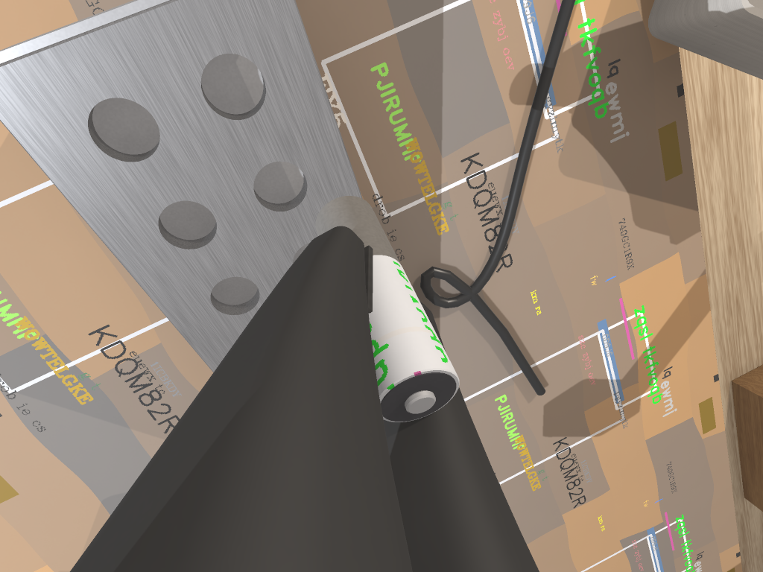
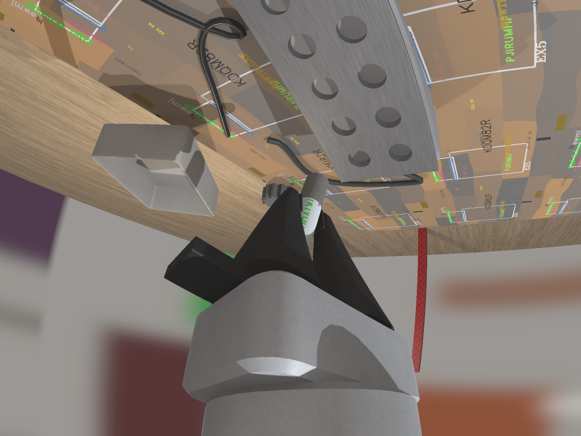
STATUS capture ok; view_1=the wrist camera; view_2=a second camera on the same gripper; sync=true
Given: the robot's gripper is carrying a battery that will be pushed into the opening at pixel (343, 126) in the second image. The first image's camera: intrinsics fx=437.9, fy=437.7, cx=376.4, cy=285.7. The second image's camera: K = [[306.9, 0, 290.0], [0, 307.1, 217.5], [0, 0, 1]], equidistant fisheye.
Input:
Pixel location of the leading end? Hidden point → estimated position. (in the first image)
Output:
[345, 221]
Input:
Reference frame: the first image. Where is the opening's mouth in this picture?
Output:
[280, 187]
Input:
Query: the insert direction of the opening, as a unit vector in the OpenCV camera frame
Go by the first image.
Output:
[-0.31, -0.56, 0.77]
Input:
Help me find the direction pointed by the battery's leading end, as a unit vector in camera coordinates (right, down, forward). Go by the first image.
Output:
[-0.28, -0.67, 0.69]
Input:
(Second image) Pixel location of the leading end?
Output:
[317, 181]
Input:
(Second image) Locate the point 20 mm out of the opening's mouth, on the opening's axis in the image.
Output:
[338, 145]
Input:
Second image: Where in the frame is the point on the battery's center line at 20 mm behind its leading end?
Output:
[309, 203]
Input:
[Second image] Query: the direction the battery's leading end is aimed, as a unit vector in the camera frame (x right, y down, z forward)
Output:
[0.28, -0.73, 0.63]
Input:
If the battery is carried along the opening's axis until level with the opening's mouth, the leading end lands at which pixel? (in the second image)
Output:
[331, 135]
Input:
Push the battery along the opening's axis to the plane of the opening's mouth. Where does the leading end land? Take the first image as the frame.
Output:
[309, 158]
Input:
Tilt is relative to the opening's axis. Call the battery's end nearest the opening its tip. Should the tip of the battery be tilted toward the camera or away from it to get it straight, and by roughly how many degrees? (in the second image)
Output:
Toward the camera, 8°
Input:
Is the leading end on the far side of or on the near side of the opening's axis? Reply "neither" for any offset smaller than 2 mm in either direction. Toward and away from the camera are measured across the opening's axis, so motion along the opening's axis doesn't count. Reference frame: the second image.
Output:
far side
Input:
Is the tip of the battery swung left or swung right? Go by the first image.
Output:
It's swung right.
